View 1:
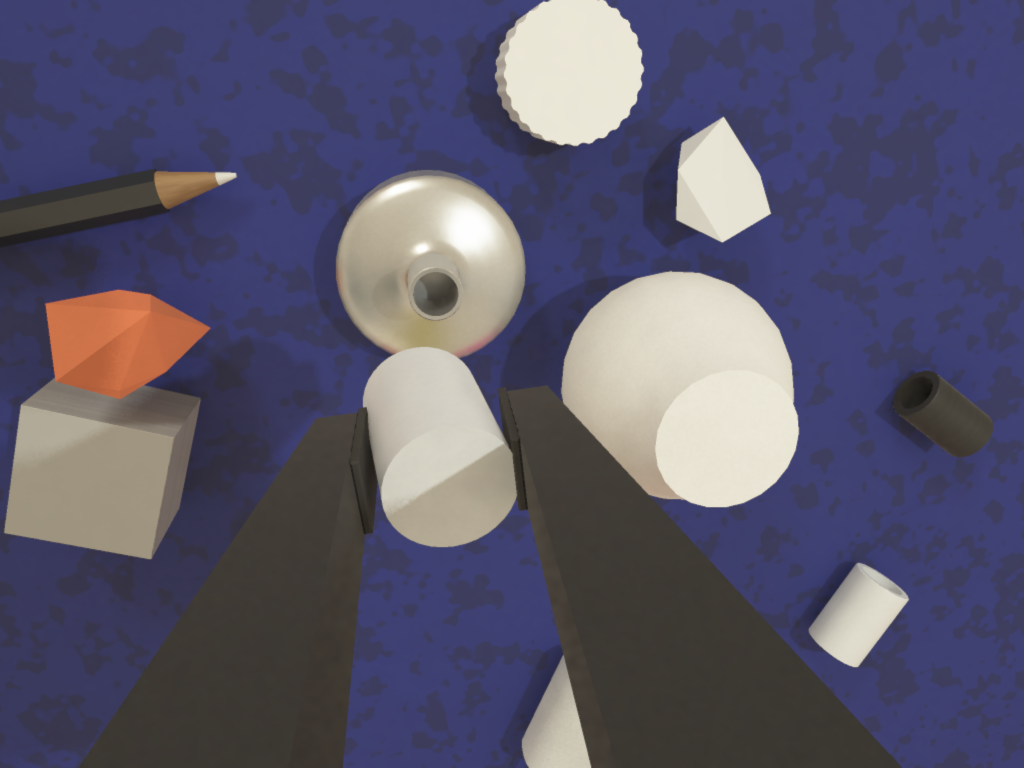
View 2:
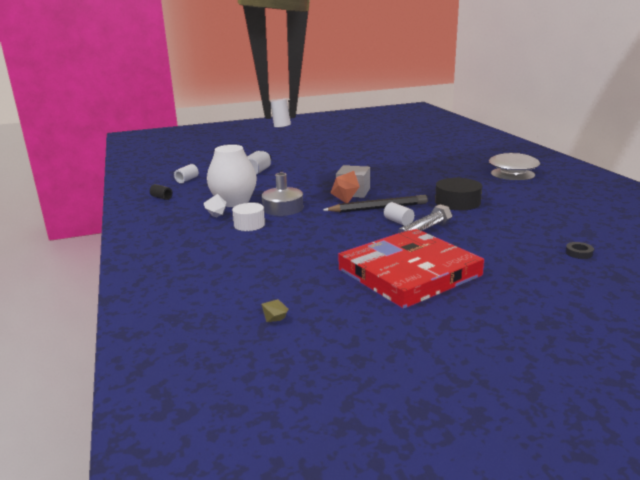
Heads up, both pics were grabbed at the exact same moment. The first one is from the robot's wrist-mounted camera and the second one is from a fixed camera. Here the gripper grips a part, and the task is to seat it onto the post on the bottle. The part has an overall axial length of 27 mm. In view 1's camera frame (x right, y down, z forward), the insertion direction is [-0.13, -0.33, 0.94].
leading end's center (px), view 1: [420, 399]
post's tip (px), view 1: [435, 294]
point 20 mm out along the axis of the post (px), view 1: [439, 316]
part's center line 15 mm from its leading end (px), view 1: [436, 443]
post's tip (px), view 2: [281, 174]
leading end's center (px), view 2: [282, 125]
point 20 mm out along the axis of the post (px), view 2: [279, 157]
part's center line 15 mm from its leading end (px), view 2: [280, 111]
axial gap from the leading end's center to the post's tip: 54.1 mm
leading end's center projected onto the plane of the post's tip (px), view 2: [285, 172]
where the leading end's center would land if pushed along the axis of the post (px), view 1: [415, 315]

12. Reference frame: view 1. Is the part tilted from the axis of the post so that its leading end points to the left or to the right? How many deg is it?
7° left

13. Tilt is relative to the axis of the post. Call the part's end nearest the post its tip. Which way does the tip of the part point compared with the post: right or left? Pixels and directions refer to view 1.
Left

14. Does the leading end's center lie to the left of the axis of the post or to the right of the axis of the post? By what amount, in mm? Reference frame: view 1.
4.7 mm left

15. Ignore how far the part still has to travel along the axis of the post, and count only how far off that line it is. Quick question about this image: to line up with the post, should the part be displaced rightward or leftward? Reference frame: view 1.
It should be displaced rightward.

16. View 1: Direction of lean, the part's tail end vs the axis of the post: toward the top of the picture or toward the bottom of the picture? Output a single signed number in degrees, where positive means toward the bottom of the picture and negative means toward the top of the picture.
5

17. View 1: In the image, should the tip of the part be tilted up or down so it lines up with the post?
down

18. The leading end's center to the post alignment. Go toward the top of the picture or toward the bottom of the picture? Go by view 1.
up

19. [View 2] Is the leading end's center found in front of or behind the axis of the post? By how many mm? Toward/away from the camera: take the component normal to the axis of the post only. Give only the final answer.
4.5 mm behind

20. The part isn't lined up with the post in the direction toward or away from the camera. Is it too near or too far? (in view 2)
Too far
